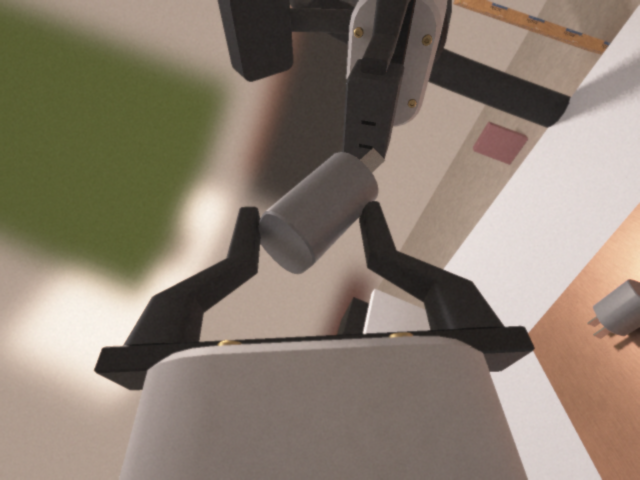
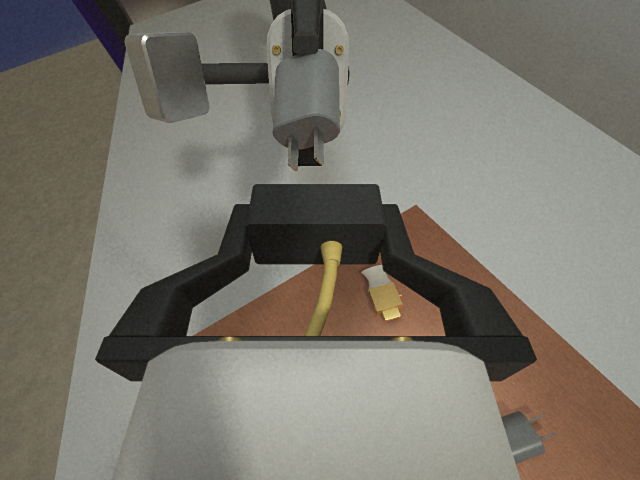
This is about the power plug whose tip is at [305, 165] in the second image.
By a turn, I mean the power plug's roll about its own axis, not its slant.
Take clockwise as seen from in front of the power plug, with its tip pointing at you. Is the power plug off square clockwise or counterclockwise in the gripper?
counterclockwise

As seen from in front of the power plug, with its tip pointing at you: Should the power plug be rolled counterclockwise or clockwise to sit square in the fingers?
clockwise

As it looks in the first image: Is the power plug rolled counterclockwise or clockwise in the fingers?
clockwise
